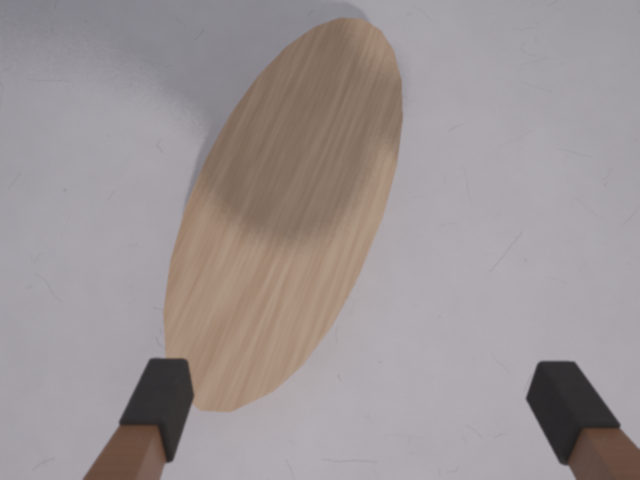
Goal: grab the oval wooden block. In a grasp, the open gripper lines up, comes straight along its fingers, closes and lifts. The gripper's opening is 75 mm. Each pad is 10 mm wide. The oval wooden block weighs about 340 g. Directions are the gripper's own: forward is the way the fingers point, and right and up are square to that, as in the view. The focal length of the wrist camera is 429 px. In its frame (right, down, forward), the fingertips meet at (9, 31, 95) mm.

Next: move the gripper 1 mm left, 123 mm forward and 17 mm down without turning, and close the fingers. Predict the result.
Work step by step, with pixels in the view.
Open fingertips: (259, 214) and (411, 215)
Their height above the table: 26 mm
Way in: a finger hits the oval wooden block at (238, 246).
Answer: A finger hits the oval wooden block on the way in.

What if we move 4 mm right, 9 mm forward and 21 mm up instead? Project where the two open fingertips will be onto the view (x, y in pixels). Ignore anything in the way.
(207, 274) and (552, 276)

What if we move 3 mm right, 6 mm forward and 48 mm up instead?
(183, 157) and (595, 161)

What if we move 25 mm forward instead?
(216, 308) and (490, 311)

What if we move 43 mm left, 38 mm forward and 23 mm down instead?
(99, 339) and (330, 341)
